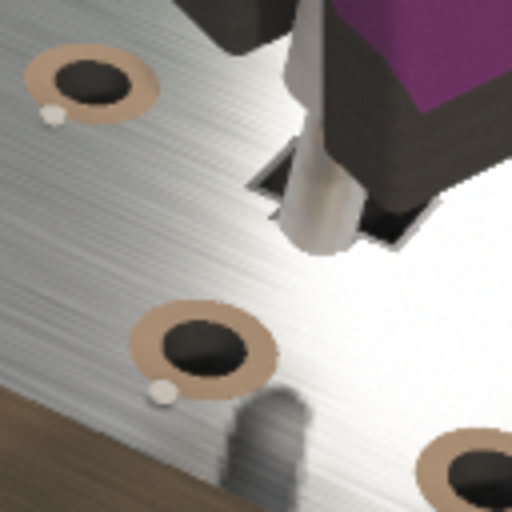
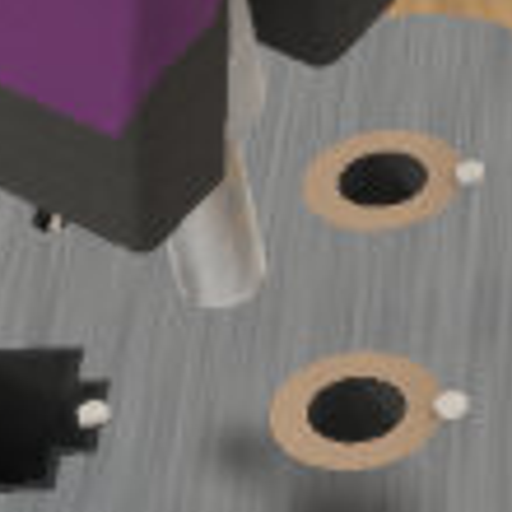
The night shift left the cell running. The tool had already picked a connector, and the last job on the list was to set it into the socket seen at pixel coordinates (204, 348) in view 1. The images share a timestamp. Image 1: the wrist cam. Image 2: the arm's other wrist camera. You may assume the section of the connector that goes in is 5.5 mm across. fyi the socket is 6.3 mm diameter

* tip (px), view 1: (312, 241)
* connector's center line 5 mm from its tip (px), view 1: (330, 176)
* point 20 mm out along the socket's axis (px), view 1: (223, 87)
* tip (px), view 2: (225, 290)
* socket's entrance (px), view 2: (356, 410)
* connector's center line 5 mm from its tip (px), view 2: (207, 213)
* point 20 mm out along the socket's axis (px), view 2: (338, 106)
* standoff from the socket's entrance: 6.0 mm
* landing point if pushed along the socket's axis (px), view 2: (235, 371)
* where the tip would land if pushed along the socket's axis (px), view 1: (303, 311)
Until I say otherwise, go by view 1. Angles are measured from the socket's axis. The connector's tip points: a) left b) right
a
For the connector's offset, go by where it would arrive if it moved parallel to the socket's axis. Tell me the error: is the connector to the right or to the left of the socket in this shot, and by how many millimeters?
To the right, 7.0 millimeters
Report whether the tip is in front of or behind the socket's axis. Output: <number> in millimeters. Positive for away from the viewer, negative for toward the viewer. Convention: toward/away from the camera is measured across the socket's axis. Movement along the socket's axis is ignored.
5.7
